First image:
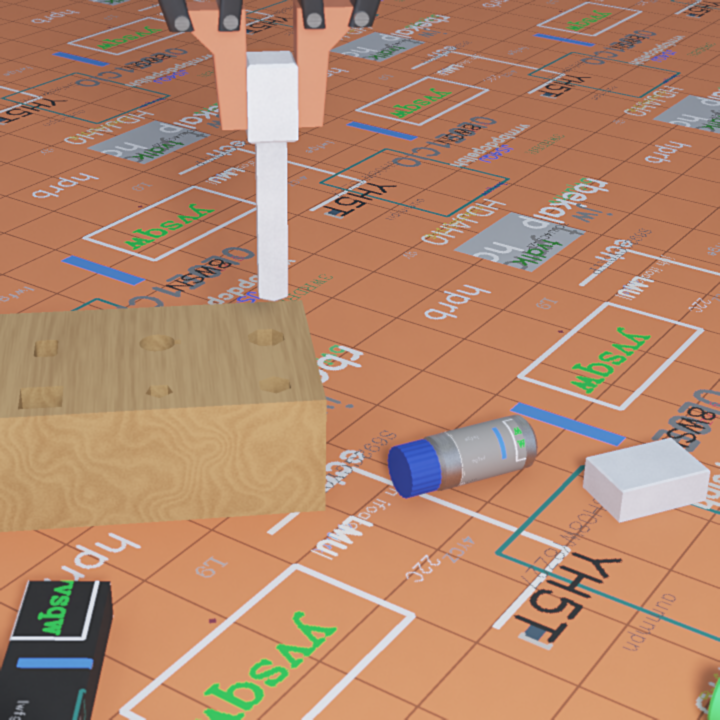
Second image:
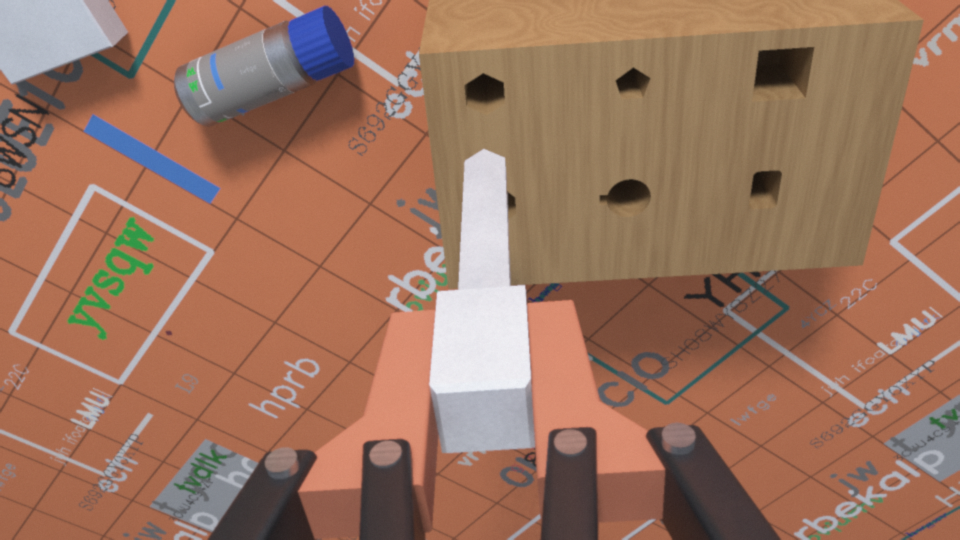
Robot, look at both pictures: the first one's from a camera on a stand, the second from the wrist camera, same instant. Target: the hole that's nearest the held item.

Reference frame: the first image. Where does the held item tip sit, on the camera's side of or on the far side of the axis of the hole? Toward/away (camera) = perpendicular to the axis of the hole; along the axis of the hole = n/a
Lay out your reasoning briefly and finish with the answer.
The first image: tip at (272, 295), hole at (274, 384)
The second image: tip at (485, 168), hole at (484, 94)
Let g be the gap along the axis, d the offset away from the first image's camera, and s the offset to the right in the first image
s ≈ -0.4 mm
In the first image it looks 31.3 mm out along the axis: 0.87 g + 0.49 d = 31.3
In the second image it looks 17.9 mm out along the axis: 0.4 g + 0.92 d = 17.9
Solving: g = 33.1 mm, d = 5.1 mm
Answer: far side
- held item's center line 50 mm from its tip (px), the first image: (271, 160)
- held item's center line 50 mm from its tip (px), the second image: (485, 290)
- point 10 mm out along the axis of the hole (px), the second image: (484, 109)
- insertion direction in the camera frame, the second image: [0.00, -0.58, 0.81]
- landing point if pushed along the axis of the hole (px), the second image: (486, 111)
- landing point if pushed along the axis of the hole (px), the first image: (273, 377)
